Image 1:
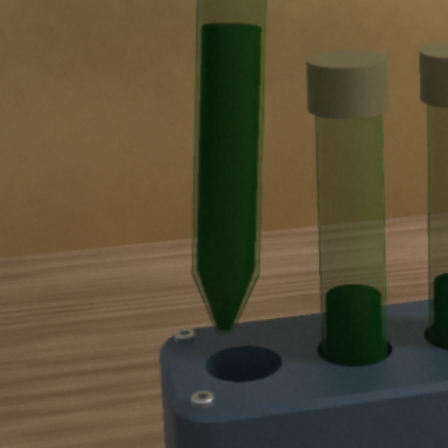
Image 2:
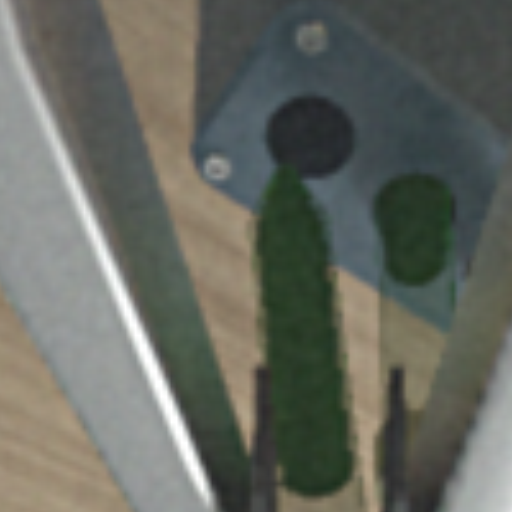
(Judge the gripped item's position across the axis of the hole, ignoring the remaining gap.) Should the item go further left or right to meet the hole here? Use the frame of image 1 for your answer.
right
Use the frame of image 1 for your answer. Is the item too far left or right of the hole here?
left
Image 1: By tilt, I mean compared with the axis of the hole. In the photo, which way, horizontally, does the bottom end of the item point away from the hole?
Left
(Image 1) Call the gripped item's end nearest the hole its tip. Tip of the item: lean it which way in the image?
Right
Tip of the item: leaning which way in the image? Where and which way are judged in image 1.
Left
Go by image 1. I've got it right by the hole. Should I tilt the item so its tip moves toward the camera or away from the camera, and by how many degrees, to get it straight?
Tip away from the camera, 4°
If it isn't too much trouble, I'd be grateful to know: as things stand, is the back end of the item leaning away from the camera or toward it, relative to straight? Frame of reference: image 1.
Away
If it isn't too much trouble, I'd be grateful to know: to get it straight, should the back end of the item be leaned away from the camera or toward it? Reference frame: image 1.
Toward
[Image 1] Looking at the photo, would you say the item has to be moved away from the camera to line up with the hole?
Yes
